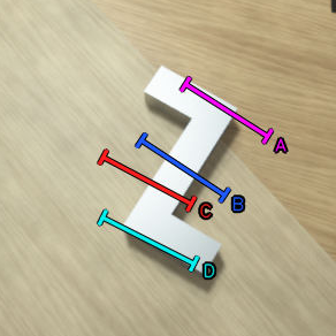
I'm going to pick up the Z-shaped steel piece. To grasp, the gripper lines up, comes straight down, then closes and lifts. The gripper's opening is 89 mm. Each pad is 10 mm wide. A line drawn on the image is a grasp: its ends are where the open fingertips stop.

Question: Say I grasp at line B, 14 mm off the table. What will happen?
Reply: It's held firmly, and lifts cleanly.
